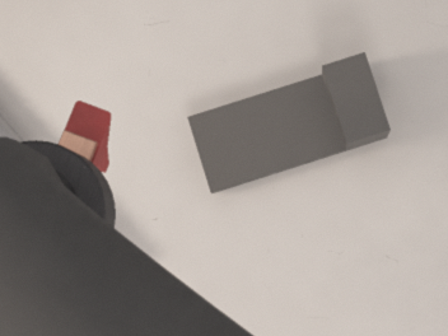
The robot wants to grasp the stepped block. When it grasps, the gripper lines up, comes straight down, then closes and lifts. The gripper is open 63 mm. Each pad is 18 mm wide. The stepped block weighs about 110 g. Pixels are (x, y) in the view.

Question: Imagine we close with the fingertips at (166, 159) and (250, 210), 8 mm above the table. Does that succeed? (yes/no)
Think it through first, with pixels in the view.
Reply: Way in: clear.
The fingers overlap it by 5 mm from their tips.
They meet a corner or a slope.
That's too steep for friction to hold.
Answer: no
